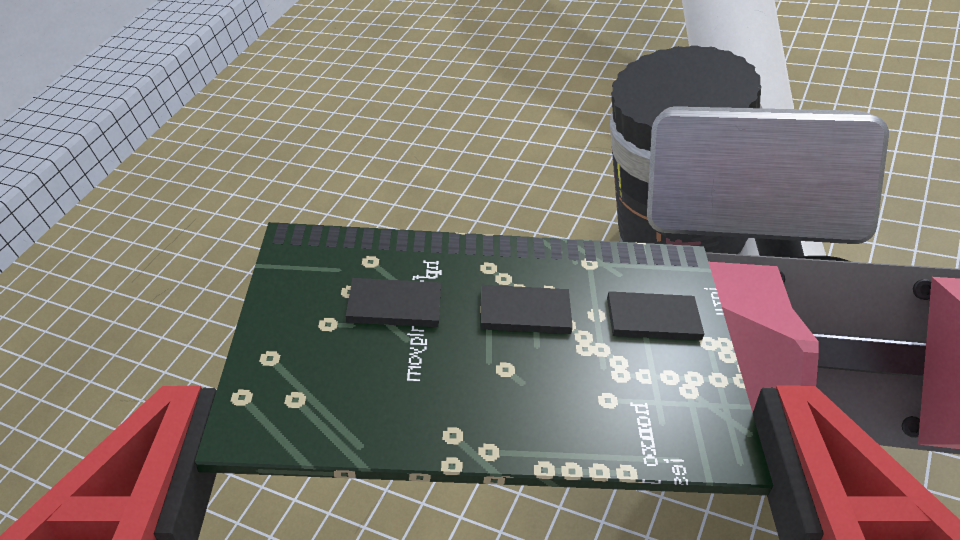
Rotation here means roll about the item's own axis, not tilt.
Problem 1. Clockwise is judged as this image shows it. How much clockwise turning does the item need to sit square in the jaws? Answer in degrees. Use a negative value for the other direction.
-4
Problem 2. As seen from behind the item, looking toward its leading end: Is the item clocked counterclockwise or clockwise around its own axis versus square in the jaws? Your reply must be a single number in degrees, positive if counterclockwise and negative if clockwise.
-4
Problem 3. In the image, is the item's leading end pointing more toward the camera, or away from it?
away
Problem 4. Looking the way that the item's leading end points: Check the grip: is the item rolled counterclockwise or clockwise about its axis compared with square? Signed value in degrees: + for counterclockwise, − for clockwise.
-4
